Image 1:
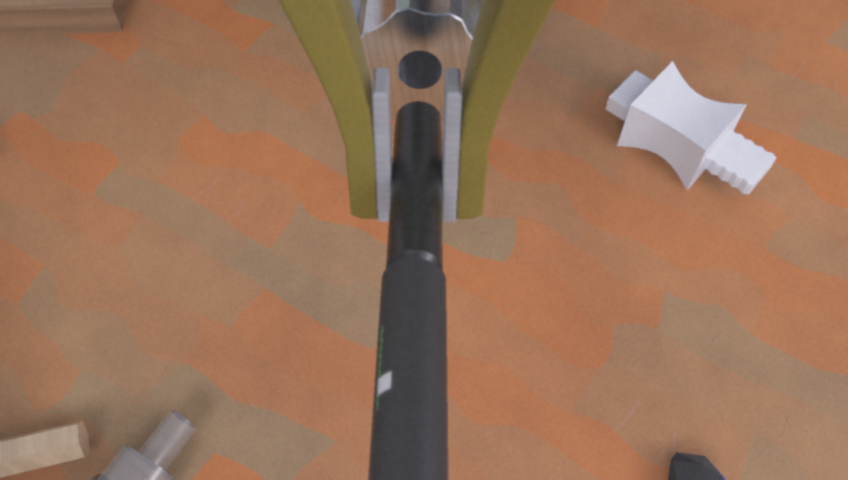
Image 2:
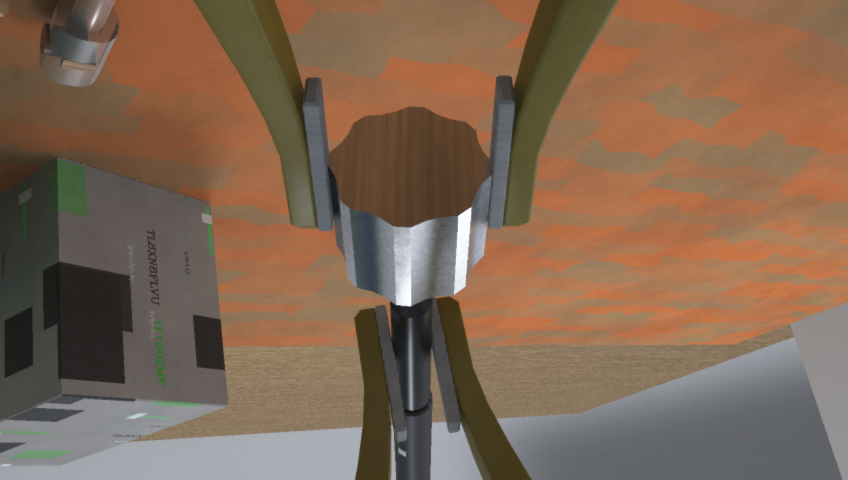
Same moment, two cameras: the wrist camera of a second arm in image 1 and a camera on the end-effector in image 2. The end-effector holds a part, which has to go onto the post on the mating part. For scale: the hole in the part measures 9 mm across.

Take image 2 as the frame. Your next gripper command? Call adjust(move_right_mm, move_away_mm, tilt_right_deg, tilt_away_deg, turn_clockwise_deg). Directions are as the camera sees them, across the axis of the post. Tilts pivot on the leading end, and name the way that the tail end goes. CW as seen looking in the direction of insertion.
adjust(0.0, -0.1, 0, 0, 0)
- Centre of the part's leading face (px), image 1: [419, 70]
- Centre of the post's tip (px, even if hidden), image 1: [418, 116]
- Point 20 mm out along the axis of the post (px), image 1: [420, 60]
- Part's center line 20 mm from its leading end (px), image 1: [421, 21]
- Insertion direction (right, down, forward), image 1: [-0.02, 0.67, -0.74]
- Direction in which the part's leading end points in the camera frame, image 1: [-0.02, 0.67, -0.74]
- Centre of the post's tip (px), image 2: [411, 295]
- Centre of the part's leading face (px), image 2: [410, 245]
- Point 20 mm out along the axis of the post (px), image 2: [410, 233]
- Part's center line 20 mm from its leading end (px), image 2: [409, 173]
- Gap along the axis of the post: 16.4 mm
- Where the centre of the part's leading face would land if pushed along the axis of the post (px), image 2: [411, 295]
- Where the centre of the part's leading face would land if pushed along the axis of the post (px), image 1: [418, 116]
